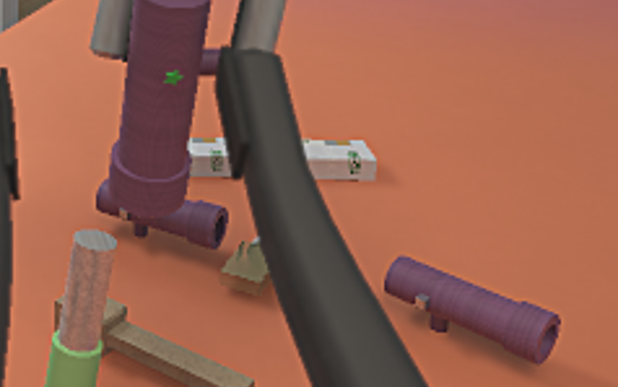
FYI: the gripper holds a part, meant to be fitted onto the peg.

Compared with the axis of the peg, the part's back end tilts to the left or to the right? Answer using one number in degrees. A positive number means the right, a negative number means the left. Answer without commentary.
-3
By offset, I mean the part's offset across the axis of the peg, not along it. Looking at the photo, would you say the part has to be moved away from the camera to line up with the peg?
Yes
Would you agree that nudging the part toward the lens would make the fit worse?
Yes
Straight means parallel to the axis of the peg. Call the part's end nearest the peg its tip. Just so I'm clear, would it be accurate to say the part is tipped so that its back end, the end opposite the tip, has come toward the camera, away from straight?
Yes
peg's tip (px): (95, 239)
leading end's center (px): (146, 191)
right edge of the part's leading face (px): (185, 197)
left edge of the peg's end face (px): (74, 235)
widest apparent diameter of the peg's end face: 43 px
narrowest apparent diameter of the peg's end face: 20 px
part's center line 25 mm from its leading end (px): (157, 110)
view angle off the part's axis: 49°
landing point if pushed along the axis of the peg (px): (133, 260)
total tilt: 17°
